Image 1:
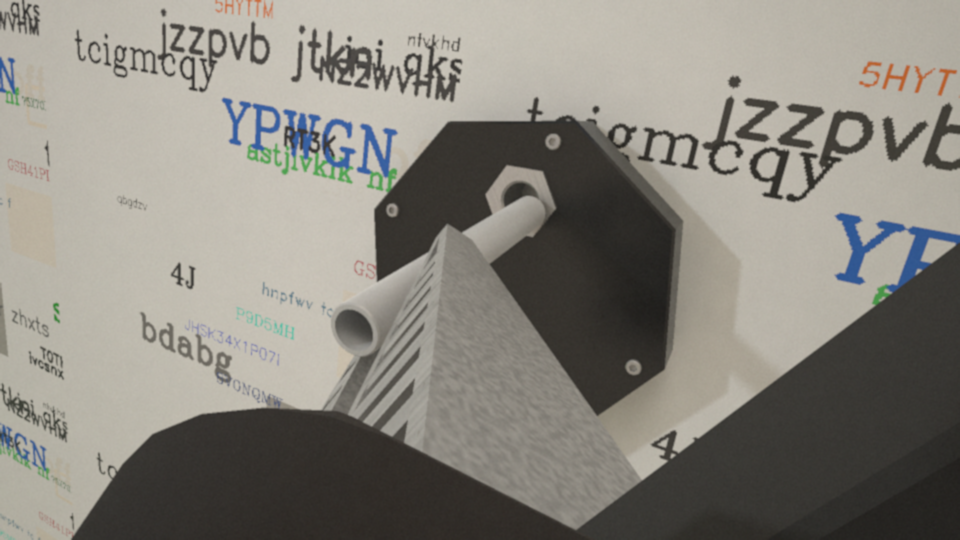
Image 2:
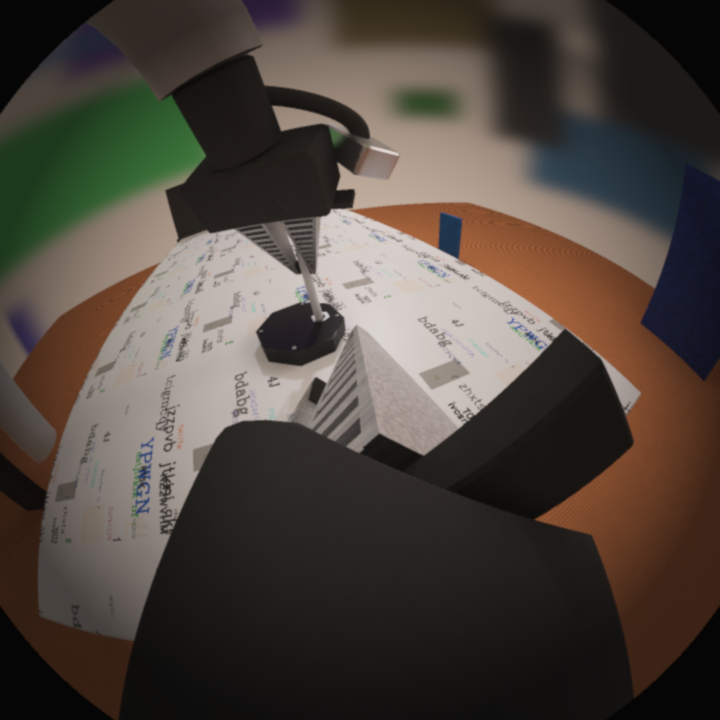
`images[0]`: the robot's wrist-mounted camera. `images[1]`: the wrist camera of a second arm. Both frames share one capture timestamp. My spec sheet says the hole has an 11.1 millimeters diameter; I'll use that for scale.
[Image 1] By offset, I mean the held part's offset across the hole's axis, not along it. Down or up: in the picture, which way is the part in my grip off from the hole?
down
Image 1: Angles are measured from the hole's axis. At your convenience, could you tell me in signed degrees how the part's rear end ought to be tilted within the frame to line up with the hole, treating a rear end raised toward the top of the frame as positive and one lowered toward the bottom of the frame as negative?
+6°
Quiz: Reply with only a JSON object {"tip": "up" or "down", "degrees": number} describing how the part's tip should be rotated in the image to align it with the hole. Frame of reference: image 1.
{"tip": "down", "degrees": 6}
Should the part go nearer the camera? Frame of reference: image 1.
No
